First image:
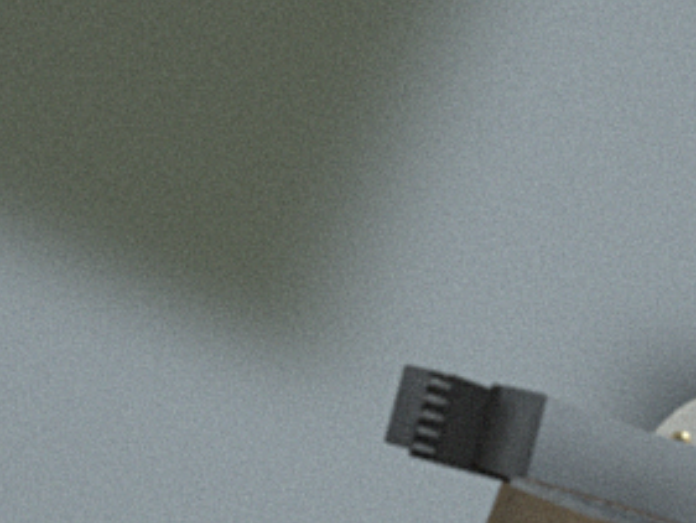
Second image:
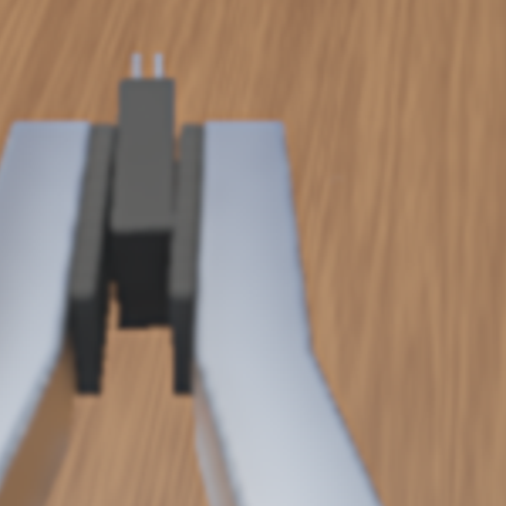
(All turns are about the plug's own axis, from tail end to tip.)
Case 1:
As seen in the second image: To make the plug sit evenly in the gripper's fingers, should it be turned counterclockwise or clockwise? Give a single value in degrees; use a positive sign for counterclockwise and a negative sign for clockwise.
0
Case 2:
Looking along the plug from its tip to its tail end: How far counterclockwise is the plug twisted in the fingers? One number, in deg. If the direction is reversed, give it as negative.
0
